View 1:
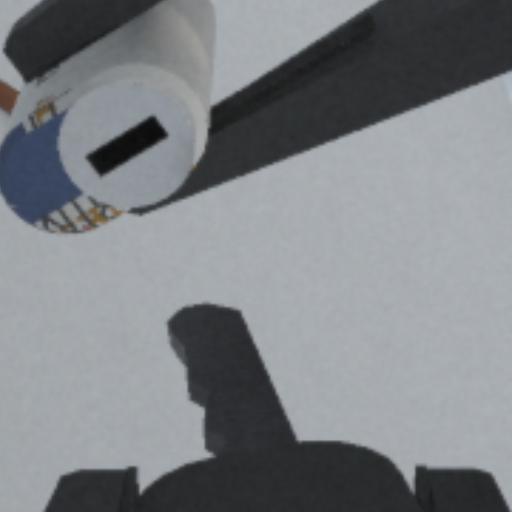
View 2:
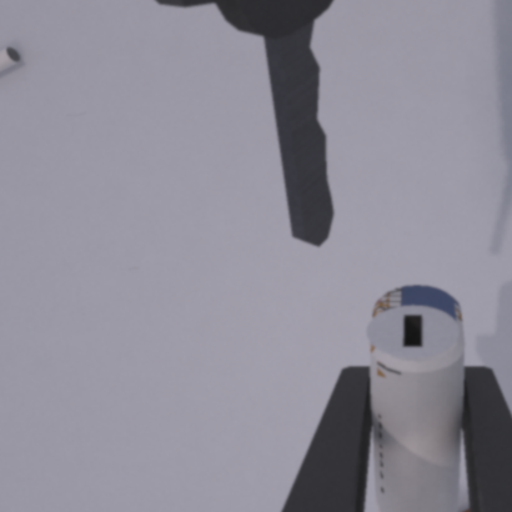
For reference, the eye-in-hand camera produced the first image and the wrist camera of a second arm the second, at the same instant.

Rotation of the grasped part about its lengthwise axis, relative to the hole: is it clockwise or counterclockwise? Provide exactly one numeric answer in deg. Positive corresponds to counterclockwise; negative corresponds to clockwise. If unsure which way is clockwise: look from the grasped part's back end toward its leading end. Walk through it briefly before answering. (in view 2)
Across its leading end, its midline runs from [310, 238] to [323, 242]
Matched to the hole, that would run from [309, 240] to [325, 240]
So it's rolled about 27° clockwise
Answer: -27
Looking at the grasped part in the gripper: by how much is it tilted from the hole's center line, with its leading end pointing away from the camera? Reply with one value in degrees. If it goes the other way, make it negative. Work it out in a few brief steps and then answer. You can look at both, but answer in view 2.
If it were straight, the grasped part would be seen about 64° from end-on
It's seen about 51° from end-on
Its back end leans 64 - 51 = 13° toward the camera, so its leading end points away from the camera
Answer: 13
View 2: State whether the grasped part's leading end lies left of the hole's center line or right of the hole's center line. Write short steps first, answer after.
Leading end at [317, 240], hole at [412, 330]
Gap along the axis ≈ 15.1 mm
Pushed straight in, it lands at [324, 331]
Its miss has a component of 88.8 px left
Scale that way ≈ 6.74 px/mm
Offset = 88.8 / 6.74 = 13.2 mm
Answer: left
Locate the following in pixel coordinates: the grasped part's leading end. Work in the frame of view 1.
[195, 315]
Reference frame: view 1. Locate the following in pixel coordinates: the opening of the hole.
[126, 146]
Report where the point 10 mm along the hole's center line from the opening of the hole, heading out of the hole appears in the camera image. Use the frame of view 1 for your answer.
[118, 188]
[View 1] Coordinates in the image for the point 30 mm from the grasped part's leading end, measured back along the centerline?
[250, 462]
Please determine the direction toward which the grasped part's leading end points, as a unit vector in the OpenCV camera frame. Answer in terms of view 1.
[-0.18, -0.31, 0.93]
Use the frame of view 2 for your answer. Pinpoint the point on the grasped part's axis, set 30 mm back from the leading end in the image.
[293, 30]
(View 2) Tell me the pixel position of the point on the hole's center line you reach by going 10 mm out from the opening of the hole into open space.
[412, 271]
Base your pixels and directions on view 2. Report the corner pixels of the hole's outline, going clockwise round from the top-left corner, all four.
[403, 314], [422, 314], [422, 347], [402, 347]
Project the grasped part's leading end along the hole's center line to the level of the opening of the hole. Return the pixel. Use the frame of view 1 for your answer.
[201, 242]
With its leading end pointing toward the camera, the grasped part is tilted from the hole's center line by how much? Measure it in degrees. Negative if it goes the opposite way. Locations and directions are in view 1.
-9
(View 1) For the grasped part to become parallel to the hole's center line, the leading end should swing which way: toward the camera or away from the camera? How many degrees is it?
toward, 9 degrees
